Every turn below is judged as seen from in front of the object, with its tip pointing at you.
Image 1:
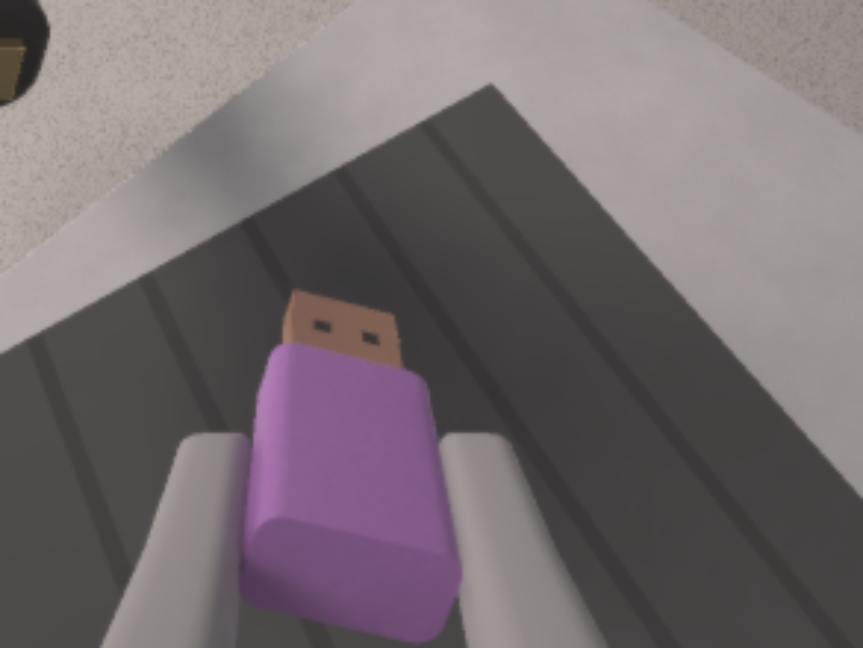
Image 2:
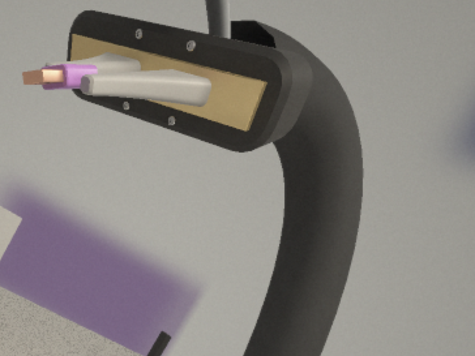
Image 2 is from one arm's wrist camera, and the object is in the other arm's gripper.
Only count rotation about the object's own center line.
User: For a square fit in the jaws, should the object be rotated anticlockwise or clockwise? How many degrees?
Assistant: Clockwise, 16.1 degrees
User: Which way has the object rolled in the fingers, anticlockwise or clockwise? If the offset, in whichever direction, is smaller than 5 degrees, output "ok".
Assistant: Anticlockwise
